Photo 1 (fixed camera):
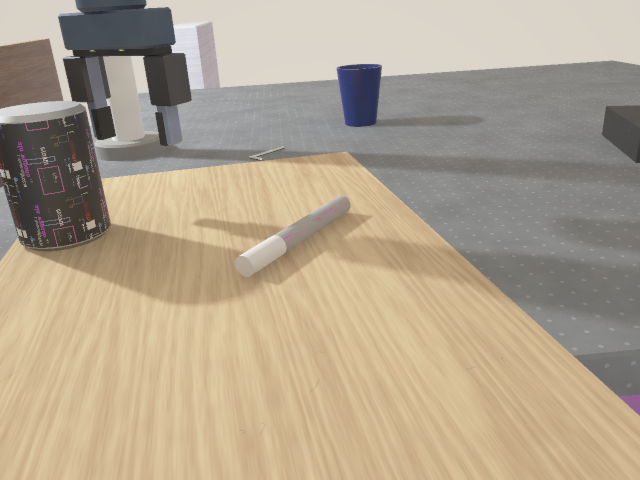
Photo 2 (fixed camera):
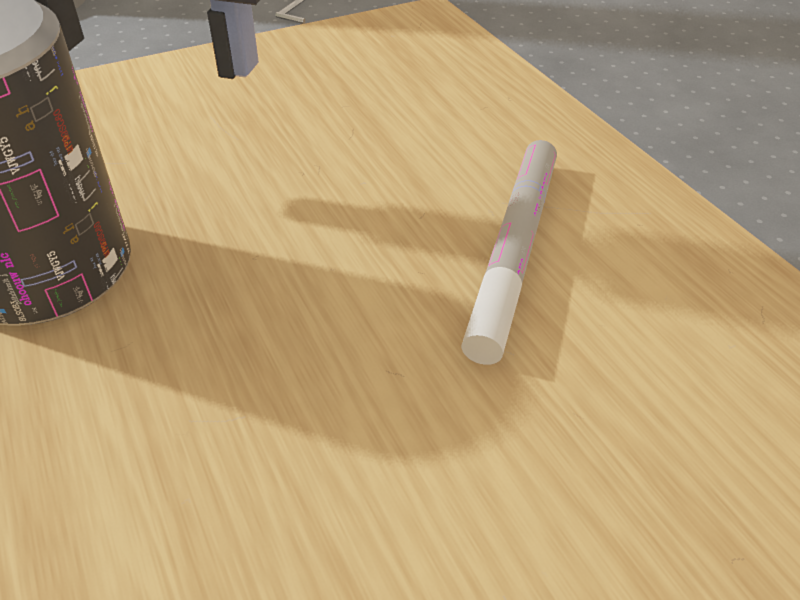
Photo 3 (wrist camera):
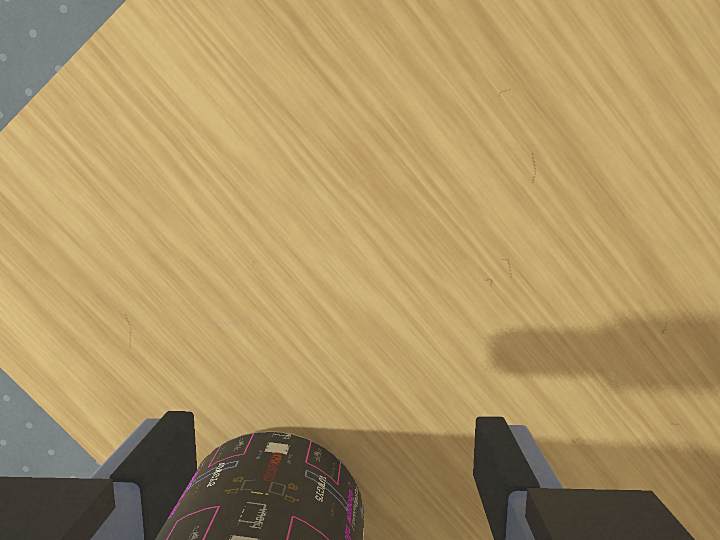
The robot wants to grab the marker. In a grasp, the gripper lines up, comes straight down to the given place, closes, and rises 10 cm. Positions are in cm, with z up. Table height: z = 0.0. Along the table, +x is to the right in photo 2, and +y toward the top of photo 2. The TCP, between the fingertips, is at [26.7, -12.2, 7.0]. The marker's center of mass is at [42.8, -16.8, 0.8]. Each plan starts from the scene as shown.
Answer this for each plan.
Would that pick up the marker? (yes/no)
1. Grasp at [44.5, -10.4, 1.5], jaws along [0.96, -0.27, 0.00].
no
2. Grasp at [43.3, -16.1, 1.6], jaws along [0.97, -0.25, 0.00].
no
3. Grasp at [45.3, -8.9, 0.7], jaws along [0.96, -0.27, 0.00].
no
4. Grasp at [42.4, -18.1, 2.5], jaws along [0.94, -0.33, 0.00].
no
